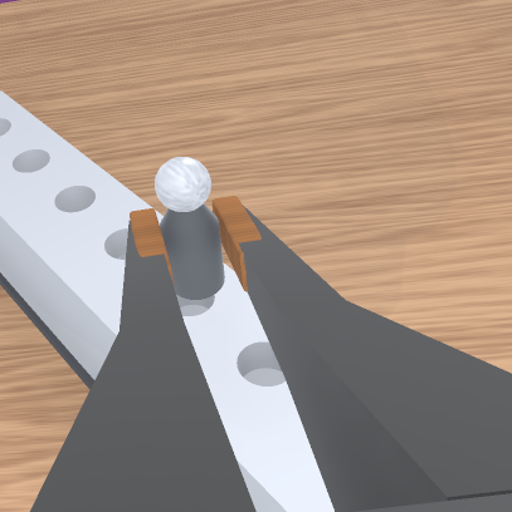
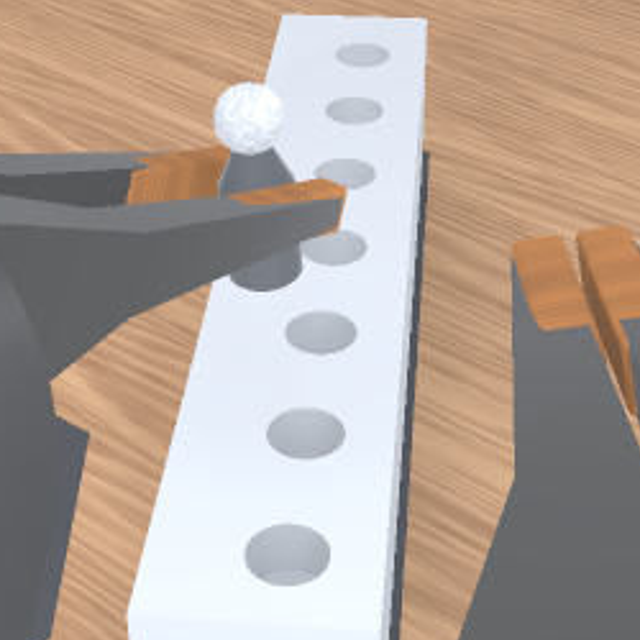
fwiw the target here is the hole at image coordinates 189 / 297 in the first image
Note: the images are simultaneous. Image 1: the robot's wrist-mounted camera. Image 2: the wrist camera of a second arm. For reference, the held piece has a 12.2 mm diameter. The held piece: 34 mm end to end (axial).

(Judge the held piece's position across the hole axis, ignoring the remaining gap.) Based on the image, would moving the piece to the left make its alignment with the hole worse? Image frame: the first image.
No
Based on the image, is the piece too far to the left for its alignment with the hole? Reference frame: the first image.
No
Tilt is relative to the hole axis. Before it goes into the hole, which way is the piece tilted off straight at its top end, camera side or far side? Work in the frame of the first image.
Camera side
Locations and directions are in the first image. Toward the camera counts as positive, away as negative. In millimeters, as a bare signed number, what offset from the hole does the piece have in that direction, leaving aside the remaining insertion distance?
16.7
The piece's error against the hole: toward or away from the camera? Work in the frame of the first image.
Toward
